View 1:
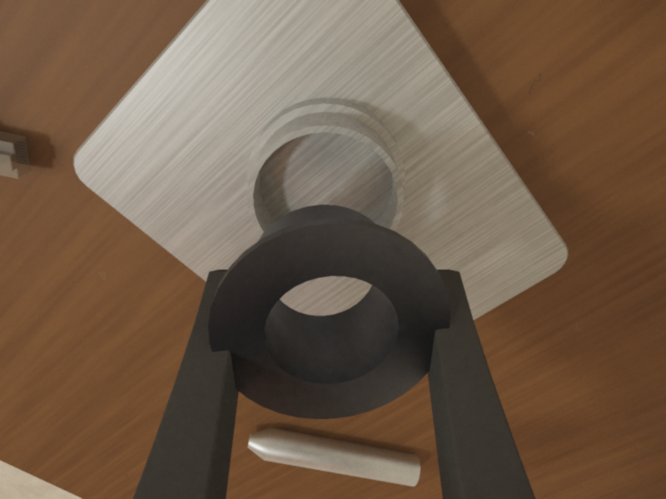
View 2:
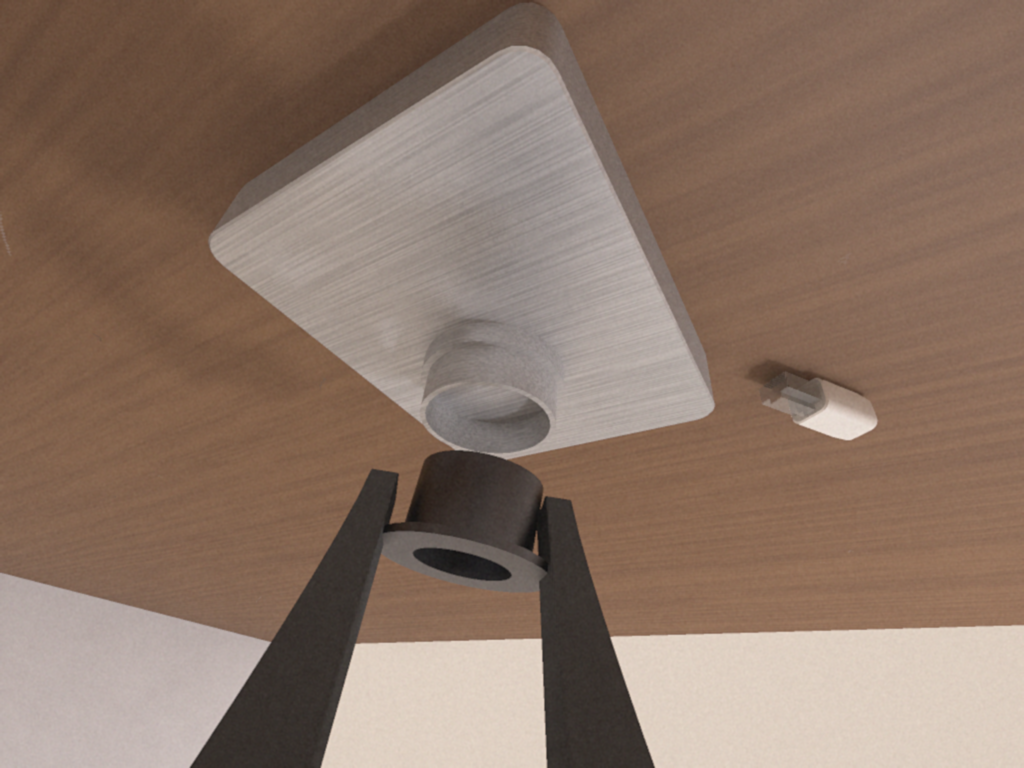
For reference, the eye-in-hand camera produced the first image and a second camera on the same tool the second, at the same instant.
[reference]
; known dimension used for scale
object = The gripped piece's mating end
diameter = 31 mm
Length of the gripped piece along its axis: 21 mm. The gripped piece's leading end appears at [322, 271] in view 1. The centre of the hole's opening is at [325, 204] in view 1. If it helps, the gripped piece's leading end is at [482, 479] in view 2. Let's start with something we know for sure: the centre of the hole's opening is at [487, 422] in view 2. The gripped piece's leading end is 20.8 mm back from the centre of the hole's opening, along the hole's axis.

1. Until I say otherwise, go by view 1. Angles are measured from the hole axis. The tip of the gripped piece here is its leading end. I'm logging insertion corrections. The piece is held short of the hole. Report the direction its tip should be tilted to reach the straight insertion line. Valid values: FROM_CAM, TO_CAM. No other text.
TO_CAM
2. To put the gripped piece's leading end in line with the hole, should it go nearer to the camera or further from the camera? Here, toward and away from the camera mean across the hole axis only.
nearer
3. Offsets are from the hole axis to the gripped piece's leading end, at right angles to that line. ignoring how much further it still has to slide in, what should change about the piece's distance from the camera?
make it closer
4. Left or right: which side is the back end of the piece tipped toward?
Right
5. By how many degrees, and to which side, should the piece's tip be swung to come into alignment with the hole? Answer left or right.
5 degrees, right
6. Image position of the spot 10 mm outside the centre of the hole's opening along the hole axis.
[324, 222]
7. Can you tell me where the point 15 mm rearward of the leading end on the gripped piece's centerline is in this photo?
[329, 312]
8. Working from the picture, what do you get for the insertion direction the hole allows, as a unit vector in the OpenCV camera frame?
[0.00, -0.53, 0.85]
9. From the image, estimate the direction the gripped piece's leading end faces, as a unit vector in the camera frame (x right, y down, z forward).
[-0.10, -0.47, 0.88]
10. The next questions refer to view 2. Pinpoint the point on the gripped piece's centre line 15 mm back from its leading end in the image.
[468, 537]
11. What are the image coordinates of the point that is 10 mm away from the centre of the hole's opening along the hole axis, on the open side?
[483, 453]
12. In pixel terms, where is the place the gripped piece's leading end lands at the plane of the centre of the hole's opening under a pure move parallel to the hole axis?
[491, 411]
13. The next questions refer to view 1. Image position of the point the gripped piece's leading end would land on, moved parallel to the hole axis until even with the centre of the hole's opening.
[324, 226]
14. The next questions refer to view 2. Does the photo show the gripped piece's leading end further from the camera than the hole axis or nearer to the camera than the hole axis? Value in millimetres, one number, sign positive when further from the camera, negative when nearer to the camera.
-6.2
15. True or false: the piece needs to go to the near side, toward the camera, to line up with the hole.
False
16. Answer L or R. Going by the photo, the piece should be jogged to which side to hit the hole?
L
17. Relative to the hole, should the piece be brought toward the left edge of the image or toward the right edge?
It should be brought toward the left edge.
